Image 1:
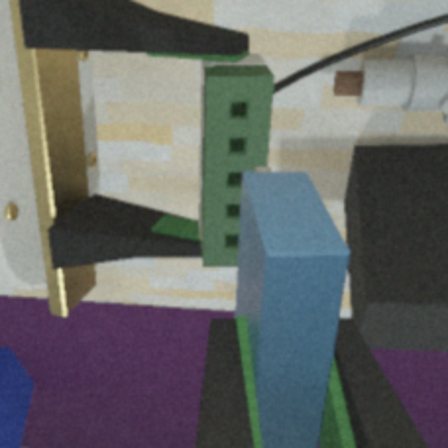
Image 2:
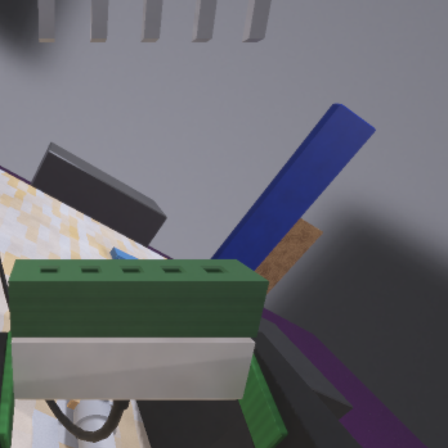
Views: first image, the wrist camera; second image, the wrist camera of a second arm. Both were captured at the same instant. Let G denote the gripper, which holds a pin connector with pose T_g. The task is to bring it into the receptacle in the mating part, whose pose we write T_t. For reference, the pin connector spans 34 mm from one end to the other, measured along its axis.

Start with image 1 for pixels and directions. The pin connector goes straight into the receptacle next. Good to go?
Yes. It's lined up and straight, so guide it straight in.
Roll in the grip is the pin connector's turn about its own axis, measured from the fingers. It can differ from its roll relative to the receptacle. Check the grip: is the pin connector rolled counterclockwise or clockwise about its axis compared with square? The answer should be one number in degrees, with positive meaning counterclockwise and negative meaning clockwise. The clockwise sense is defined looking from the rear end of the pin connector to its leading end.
0
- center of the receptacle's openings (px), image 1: (235, 179)
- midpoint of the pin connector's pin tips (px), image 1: (256, 260)
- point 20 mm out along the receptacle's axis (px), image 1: (245, 217)
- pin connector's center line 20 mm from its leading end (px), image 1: (273, 329)
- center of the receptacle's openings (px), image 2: (131, 269)
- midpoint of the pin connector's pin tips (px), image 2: (149, 40)
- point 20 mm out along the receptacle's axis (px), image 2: (140, 158)
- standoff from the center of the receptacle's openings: 37.2 mm
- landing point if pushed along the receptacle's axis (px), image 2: (131, 269)
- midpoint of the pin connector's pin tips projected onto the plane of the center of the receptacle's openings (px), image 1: (235, 179)
